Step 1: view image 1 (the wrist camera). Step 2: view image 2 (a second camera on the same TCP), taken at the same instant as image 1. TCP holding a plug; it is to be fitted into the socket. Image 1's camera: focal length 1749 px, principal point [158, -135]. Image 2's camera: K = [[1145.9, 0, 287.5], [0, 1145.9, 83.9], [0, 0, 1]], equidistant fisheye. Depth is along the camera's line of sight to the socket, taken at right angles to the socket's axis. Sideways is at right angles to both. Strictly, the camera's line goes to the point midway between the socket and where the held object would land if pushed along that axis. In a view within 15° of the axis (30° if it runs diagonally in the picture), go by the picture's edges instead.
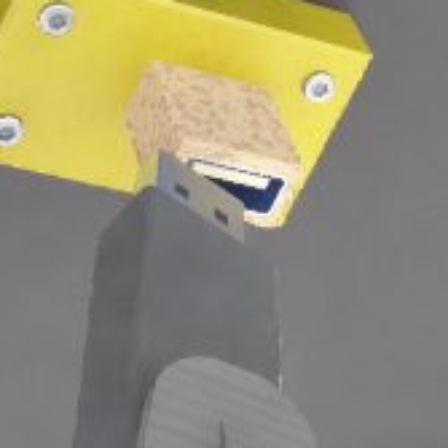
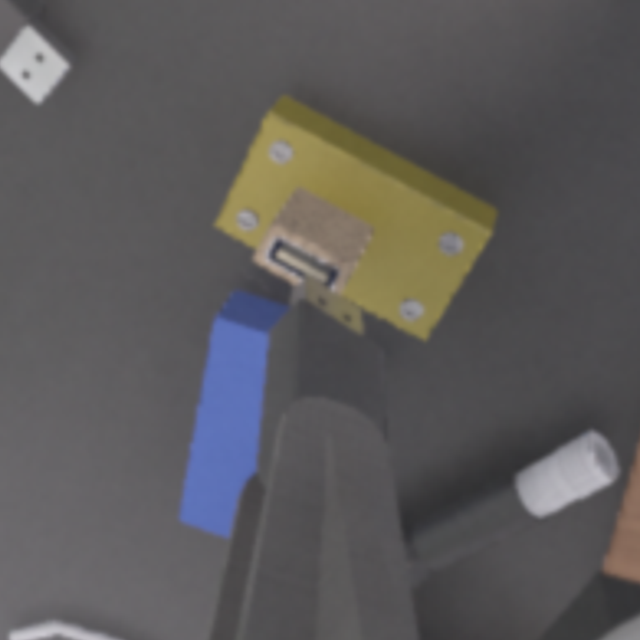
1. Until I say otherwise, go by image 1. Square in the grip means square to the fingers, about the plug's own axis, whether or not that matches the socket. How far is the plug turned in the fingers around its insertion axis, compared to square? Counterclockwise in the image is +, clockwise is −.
-14°
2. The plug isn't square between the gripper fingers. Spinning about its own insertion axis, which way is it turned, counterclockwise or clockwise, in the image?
clockwise
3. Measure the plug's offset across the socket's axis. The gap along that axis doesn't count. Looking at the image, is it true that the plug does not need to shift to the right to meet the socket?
No
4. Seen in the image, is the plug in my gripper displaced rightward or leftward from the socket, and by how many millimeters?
Leftward, 4.1 mm
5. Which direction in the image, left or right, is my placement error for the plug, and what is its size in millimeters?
Left, 4.1 mm
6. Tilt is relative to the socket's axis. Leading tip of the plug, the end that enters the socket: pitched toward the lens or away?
Away
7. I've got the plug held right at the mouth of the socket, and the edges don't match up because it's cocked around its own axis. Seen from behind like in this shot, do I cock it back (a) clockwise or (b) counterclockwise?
b
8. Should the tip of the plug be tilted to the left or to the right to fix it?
The tip should be tilted to the left.
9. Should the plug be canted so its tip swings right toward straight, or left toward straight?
Left
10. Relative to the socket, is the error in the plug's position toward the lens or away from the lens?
Toward the lens
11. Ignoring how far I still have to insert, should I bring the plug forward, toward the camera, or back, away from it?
I should bring it back.
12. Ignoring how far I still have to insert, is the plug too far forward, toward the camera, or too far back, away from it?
It's too far forward.
